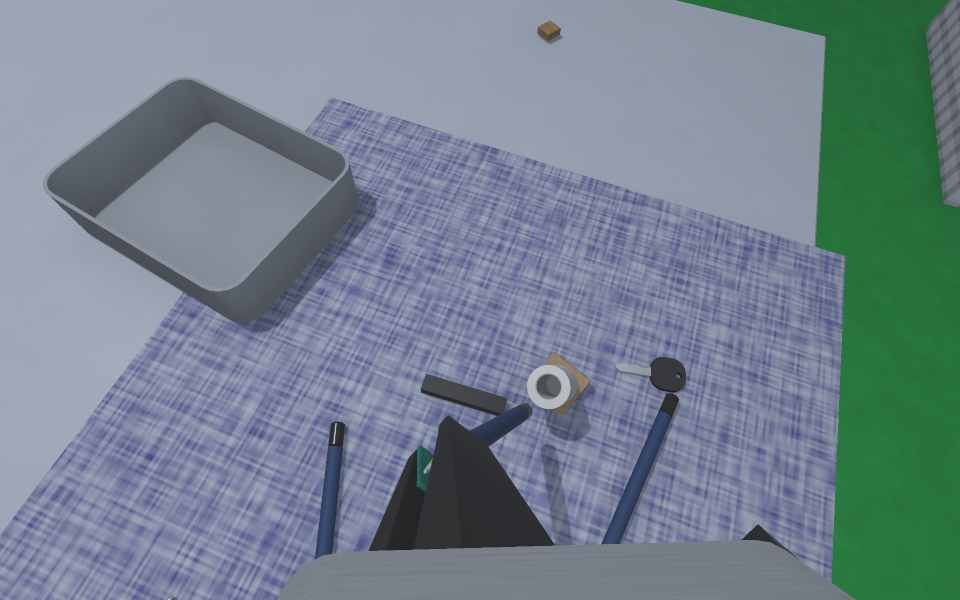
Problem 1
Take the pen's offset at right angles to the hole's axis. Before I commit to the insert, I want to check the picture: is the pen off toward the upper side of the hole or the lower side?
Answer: It's off toward the lower side in the picture.
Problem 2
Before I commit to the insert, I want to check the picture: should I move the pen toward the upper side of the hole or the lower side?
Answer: Move it toward the upper side in the picture.
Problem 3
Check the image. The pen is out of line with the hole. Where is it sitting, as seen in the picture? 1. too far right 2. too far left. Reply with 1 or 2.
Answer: 2
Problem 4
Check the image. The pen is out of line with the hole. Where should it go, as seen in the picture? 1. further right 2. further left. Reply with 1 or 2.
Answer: 1
